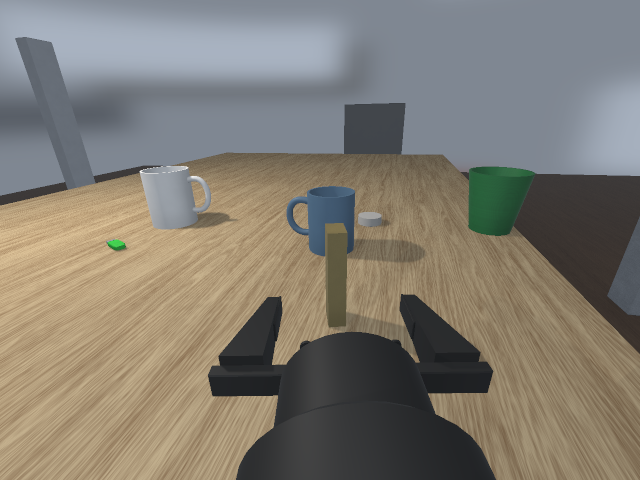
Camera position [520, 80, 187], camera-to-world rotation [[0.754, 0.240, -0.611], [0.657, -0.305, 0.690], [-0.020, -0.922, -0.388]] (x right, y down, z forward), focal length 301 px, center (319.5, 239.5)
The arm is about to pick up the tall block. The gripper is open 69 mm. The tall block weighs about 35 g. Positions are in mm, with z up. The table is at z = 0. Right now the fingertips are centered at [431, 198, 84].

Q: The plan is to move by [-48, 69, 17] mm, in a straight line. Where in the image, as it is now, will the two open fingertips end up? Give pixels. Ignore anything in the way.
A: [303, 227] and [388, 225]

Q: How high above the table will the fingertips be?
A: 101 mm

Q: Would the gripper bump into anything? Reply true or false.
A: false
